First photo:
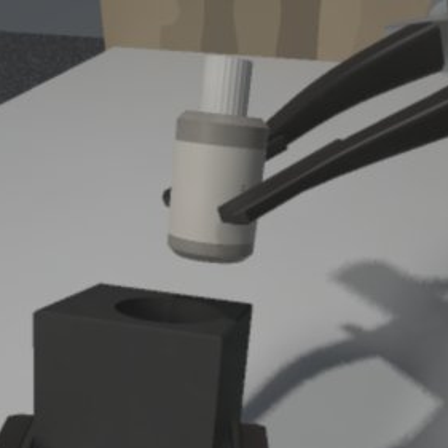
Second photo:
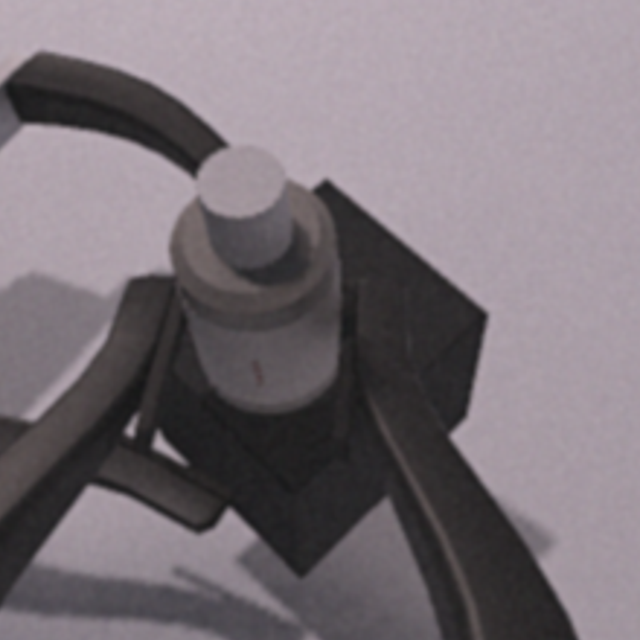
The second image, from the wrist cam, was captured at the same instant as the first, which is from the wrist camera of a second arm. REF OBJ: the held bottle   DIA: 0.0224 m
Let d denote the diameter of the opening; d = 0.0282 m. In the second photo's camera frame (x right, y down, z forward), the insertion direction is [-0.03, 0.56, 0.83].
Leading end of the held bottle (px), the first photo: [209, 255]
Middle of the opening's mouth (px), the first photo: [169, 309]
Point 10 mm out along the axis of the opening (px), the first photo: [171, 271]
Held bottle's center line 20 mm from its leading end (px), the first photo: [217, 175]
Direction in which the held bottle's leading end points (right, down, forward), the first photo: [-0.10, 0.92, 0.37]
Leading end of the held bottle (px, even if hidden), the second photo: [274, 352]
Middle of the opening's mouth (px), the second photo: [286, 335]
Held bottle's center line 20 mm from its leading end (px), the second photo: [261, 287]
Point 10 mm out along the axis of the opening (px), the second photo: [283, 307]
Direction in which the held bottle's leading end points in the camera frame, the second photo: [0.01, 0.57, 0.82]
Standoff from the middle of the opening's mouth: 14.1 mm
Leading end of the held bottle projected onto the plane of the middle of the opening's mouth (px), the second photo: [277, 391]
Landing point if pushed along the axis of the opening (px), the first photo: [205, 308]
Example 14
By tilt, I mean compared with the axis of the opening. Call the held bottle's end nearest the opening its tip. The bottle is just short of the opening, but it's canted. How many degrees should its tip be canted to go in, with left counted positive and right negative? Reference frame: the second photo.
+2.5°
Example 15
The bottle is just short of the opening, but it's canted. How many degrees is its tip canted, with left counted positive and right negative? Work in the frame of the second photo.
-2.5°
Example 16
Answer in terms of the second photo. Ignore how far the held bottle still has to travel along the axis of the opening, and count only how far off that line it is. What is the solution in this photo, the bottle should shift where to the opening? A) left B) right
B
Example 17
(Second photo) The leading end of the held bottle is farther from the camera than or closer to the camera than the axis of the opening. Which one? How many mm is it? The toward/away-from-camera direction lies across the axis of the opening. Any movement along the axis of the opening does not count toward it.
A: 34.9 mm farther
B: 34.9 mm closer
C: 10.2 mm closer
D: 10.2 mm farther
C
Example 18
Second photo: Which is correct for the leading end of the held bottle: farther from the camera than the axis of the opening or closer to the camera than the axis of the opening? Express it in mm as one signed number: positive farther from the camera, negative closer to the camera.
-10.2
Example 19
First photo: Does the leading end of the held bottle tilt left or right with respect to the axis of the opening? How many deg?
0.9 deg left
